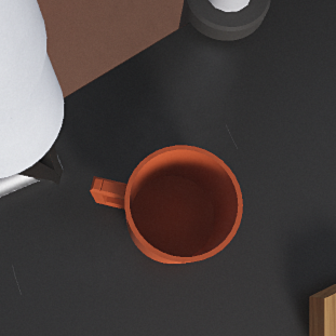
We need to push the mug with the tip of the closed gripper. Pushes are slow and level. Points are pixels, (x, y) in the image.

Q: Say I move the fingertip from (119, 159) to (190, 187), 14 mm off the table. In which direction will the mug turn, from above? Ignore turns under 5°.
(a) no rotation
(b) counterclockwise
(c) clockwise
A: c

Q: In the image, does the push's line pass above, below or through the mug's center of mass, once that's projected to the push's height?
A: Above it

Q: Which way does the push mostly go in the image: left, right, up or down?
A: right
